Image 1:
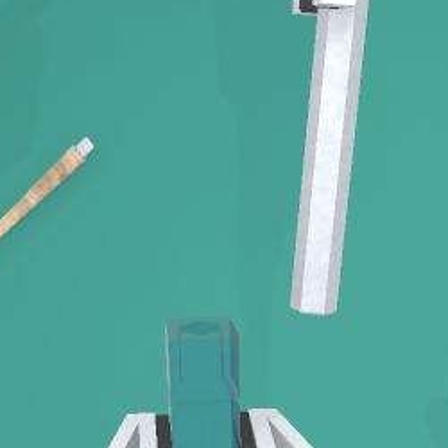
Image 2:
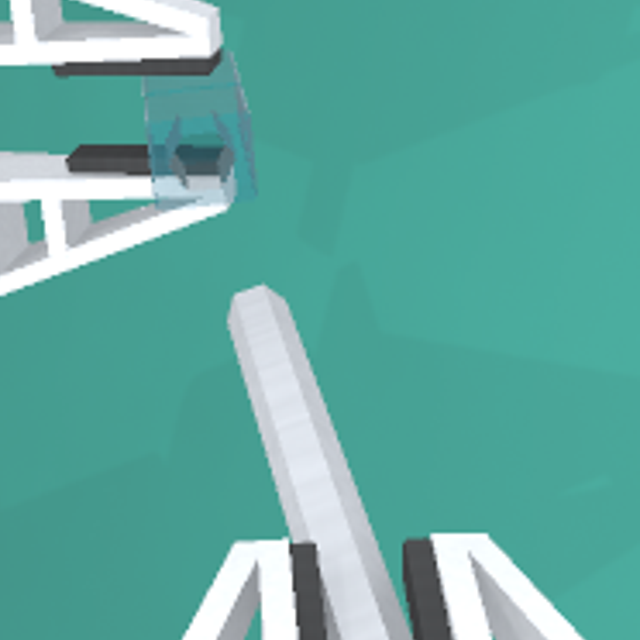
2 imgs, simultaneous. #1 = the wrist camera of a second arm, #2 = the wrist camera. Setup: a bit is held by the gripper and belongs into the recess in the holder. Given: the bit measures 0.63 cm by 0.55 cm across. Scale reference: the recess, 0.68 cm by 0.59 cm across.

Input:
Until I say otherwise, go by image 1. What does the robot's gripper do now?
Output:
Swing the bit's tail end 5.4° to the left and 5.2° nearer to the camera, pivoting on its tip. Turn it 13.7° clockwise, as seen from its tail end. Shift the bit 15.4 mm to the left and 6.6 mm nearer to the camera. Then guide it straight in.
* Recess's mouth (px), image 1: x=200, y=327
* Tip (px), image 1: x=312, y=311
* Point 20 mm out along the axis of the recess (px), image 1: x=196, y=182
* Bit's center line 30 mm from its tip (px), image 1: x=334, y=94
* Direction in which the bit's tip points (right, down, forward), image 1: [-0.05, 0.99, 0.15]
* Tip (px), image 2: x=255, y=308
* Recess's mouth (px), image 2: x=202, y=162
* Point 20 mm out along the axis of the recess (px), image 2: x=216, y=241
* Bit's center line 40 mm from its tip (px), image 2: x=345, y=575
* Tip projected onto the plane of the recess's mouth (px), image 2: x=255, y=306
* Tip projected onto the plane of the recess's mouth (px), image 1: x=312, y=314
